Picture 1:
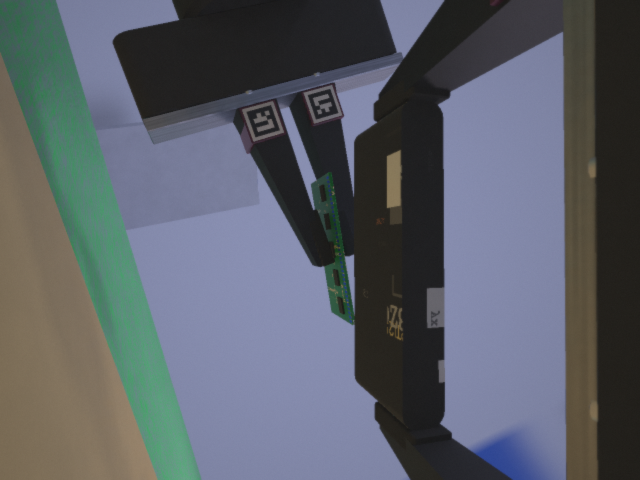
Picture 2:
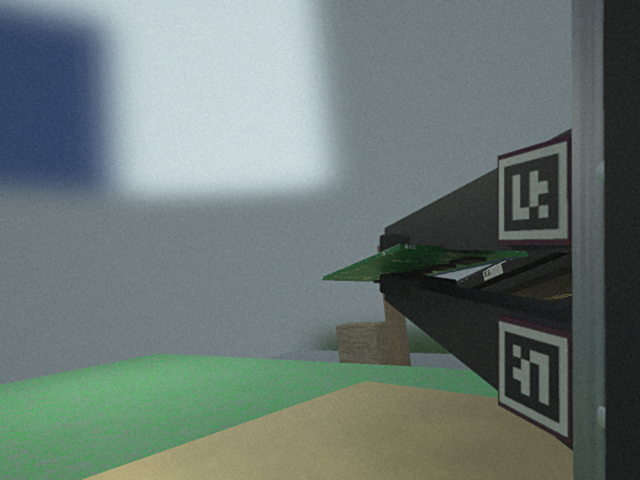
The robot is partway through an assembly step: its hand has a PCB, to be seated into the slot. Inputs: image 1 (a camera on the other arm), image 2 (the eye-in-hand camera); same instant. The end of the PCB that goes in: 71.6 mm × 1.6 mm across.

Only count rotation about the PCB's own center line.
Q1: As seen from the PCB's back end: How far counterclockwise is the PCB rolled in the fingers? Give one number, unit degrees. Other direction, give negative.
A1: 10.8
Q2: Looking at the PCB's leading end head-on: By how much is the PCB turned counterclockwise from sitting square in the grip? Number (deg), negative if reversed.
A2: -10.8
